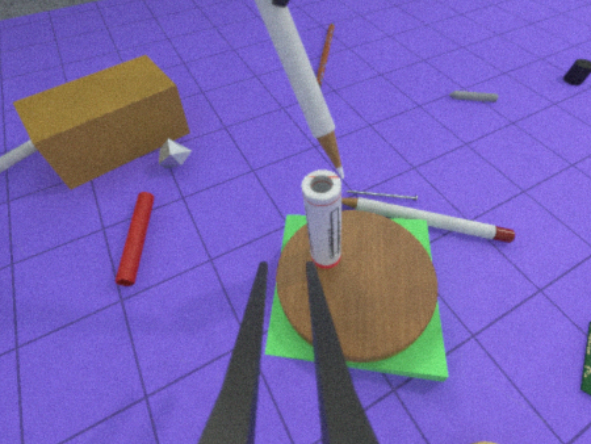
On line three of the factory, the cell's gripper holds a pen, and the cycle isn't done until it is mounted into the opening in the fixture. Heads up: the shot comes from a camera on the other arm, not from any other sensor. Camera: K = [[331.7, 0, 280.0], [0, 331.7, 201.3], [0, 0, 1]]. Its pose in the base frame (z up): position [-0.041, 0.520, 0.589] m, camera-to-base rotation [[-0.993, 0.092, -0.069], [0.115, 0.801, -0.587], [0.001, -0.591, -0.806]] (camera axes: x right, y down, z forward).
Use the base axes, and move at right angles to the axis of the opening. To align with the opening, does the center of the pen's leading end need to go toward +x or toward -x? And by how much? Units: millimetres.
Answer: 9 mm +x
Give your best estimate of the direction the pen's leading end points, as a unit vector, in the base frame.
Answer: [-0.37, 0.50, -0.79]
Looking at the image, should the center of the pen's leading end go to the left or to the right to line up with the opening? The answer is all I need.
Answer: left
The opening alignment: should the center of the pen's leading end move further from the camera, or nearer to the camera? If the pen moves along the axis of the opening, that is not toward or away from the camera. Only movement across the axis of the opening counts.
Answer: further
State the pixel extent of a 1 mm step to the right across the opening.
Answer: 2.3
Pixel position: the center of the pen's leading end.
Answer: [343, 177]
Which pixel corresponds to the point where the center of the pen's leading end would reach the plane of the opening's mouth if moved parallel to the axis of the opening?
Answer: [343, 188]
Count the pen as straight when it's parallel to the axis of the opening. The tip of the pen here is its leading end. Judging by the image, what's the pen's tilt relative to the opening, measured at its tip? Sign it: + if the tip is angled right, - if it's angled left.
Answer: 20°
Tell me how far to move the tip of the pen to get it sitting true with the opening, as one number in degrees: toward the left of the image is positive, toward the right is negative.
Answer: 20°
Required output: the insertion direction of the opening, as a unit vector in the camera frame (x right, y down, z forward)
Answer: [0.14, 0.60, 0.79]
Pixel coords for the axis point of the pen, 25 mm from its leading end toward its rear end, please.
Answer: [320, 123]
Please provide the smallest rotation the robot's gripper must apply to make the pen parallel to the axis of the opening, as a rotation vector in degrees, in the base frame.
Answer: [-28, -16, 3]
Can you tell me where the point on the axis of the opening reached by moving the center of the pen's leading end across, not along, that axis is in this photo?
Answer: [320, 173]
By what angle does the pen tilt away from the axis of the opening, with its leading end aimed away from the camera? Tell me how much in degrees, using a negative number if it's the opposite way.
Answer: -26
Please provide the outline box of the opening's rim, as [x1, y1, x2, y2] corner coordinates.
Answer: [309, 175, 333, 193]
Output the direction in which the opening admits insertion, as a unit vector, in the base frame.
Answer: [-0.14, 0.04, -0.99]
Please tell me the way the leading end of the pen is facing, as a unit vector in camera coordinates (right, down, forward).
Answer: [0.42, 0.83, 0.37]
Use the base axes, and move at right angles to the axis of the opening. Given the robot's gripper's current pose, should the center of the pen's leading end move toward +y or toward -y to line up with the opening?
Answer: -y
